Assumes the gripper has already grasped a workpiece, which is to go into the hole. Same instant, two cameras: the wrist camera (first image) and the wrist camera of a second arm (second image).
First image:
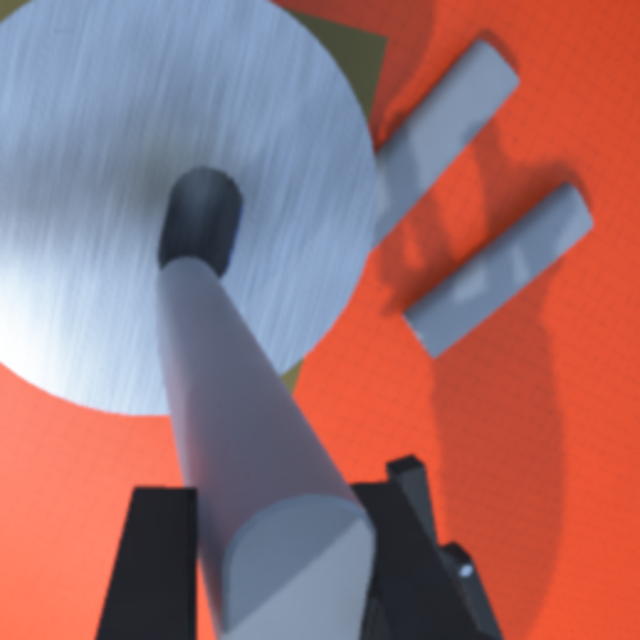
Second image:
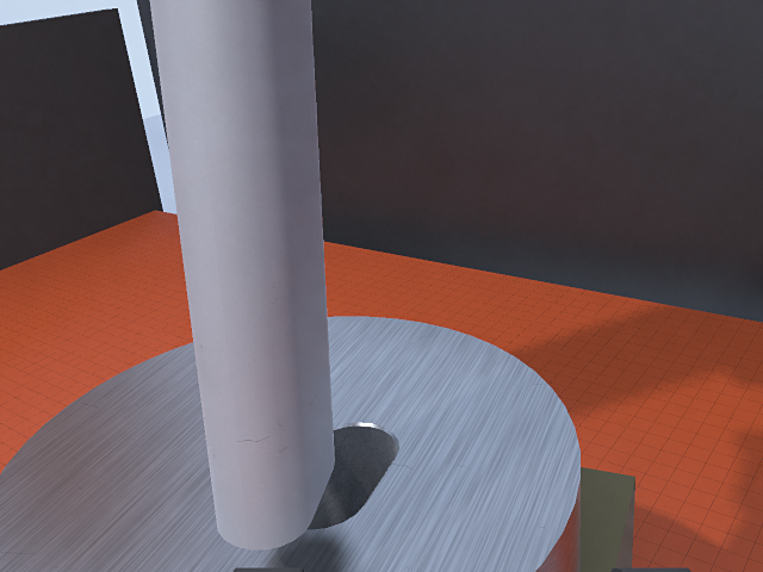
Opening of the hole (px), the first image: (200, 230)
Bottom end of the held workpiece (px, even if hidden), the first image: (186, 314)
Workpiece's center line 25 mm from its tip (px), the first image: (195, 339)
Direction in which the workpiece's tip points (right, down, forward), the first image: [-0.13, -0.20, 0.97]
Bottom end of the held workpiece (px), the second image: (279, 492)
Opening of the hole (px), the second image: (335, 470)
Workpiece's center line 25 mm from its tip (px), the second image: (270, 396)
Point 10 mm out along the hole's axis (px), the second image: (331, 439)
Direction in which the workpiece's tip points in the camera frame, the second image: [0.02, 0.92, 0.39]
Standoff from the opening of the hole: 13.8 mm
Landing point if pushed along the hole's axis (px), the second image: (288, 539)
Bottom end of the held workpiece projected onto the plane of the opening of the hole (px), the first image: (185, 302)
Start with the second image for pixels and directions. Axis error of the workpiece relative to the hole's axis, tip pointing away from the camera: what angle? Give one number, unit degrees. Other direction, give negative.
0
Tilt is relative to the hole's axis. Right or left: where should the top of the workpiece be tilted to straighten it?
left
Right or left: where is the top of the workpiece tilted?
right
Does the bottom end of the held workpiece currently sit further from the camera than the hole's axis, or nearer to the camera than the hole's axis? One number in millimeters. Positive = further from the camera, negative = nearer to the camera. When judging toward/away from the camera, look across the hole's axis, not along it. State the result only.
-21.8
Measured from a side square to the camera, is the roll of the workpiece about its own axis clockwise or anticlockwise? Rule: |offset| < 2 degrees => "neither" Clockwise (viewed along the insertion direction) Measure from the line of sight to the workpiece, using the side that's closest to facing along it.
Clockwise
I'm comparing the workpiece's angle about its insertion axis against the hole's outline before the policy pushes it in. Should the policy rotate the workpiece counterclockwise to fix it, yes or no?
No.
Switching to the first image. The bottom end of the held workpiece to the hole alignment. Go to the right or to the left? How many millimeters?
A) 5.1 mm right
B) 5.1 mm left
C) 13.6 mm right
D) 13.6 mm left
A
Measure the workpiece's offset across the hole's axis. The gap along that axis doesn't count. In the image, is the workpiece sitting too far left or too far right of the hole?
Left
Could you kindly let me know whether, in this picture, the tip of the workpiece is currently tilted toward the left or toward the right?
The tip is tilted toward the left.
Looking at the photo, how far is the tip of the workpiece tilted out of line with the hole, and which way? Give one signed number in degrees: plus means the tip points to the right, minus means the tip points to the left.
-4°
